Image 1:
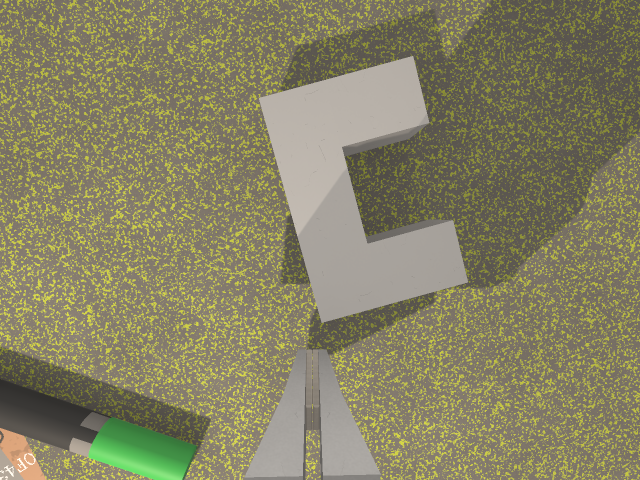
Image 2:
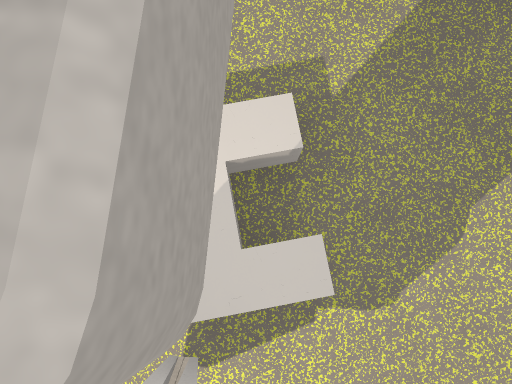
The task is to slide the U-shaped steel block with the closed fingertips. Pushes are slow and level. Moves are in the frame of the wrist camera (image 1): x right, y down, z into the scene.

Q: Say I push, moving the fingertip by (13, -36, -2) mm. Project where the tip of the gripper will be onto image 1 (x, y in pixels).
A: (342, 278)

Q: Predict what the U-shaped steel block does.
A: It slides along with almost no turn.

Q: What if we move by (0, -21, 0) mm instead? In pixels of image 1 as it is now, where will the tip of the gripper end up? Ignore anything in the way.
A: (311, 313)
